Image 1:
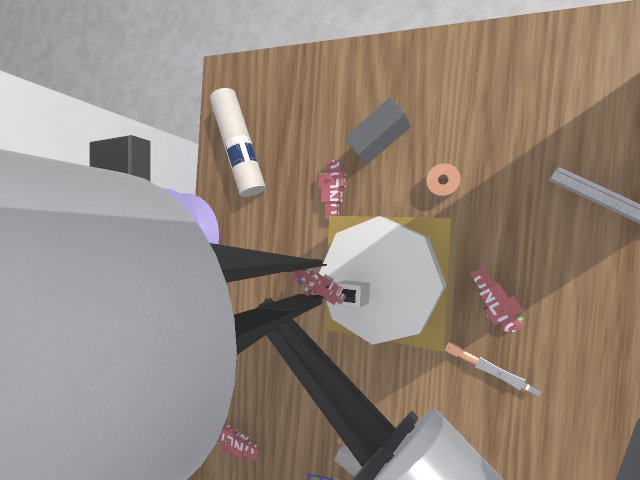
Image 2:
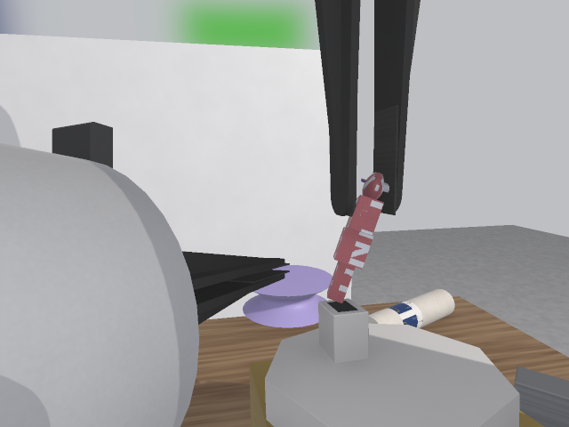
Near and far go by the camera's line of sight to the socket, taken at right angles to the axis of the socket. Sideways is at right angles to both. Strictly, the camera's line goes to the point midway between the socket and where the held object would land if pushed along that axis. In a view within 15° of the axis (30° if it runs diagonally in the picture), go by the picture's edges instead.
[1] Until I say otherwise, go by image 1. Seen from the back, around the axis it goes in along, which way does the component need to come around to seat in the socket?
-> Counterclockwise
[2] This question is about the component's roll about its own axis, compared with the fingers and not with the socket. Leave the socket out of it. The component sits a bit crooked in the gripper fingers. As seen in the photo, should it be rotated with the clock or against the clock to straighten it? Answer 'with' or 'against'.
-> against
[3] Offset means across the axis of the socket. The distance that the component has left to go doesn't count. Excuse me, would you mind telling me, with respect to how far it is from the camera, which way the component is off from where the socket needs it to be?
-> Too far from the camera
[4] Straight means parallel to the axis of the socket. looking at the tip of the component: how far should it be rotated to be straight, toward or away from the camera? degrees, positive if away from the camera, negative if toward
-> -10°
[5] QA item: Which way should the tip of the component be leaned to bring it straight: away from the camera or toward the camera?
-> The tip should be leaned 10° toward the camera.
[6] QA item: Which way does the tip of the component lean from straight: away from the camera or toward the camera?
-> The tip leans 10° away from the camera.
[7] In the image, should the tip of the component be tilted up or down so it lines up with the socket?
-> up
